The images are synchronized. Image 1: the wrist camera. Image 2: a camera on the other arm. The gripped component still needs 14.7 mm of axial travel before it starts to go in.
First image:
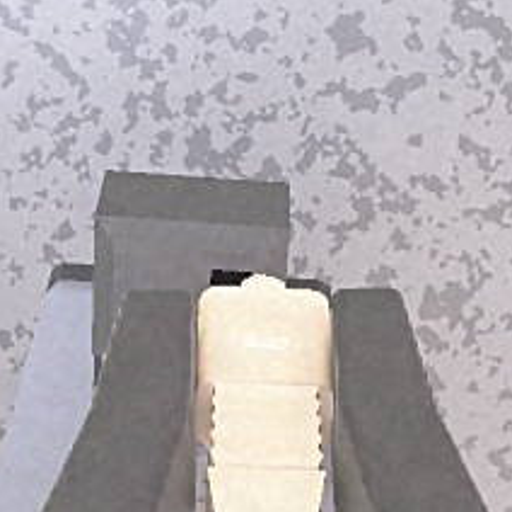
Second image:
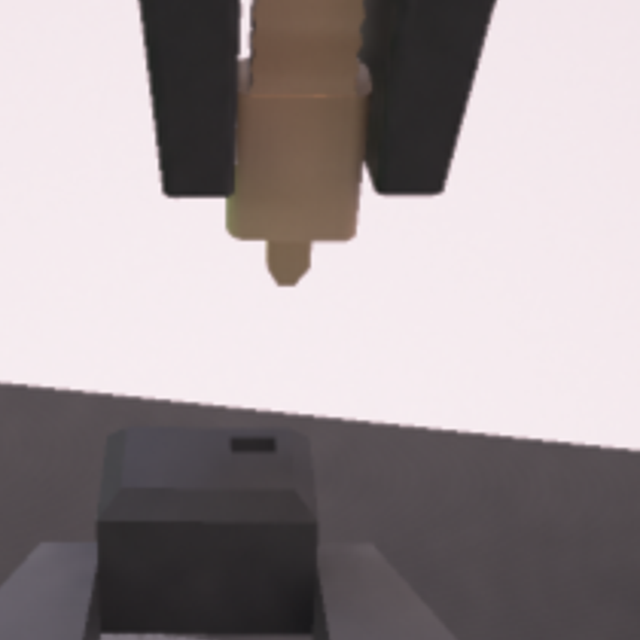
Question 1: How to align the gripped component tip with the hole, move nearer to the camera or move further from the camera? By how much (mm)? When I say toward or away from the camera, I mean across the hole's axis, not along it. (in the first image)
Further, 7.4 mm

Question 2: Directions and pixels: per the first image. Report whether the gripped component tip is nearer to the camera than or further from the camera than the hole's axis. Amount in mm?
Nearer, 7.4 mm

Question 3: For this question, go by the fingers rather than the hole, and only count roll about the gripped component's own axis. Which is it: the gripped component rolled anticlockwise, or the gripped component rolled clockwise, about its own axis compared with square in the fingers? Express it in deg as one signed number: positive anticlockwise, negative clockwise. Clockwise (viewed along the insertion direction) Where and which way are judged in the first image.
-3.6

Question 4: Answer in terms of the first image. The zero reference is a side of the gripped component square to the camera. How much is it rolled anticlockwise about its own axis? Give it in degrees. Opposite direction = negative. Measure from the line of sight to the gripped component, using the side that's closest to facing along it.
-3.6

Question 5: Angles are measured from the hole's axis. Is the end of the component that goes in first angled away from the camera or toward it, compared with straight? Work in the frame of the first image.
toward

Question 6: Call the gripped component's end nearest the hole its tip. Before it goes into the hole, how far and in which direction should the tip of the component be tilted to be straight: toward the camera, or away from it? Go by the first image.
9.4° away from the camera

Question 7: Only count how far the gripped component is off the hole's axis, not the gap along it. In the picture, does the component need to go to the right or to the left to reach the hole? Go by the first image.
It needs to go to the left.

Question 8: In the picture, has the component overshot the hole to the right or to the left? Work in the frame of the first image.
It has overshot to the right.

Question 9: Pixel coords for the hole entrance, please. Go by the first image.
(231, 284)

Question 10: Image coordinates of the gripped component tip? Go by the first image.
(262, 280)

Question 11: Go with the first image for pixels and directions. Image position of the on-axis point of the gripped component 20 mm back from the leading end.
(263, 403)

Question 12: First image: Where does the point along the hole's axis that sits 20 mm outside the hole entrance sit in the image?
(226, 368)

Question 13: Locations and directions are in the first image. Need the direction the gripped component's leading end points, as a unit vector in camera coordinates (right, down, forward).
[-0.02, -0.62, 0.78]

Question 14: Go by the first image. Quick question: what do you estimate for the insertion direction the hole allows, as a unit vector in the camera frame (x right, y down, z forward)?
[-0.02, -0.48, 0.87]

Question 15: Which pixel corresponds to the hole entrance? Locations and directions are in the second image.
(253, 445)

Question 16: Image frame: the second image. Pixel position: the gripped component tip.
(285, 283)

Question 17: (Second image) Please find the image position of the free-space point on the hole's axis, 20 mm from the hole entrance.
(258, 261)

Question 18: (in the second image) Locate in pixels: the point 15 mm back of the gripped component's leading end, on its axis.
(295, 146)

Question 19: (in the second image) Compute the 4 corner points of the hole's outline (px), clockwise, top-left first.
(230, 437), (275, 437), (276, 453), (230, 452)

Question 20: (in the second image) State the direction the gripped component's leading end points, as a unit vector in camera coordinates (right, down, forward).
[-0.02, 0.73, 0.68]

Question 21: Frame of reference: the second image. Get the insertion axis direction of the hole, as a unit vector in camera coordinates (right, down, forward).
[0.00, 0.83, 0.56]

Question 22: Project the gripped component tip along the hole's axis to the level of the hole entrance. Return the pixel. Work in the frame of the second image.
(280, 412)

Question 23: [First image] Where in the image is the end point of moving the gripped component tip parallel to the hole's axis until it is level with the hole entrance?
(263, 223)
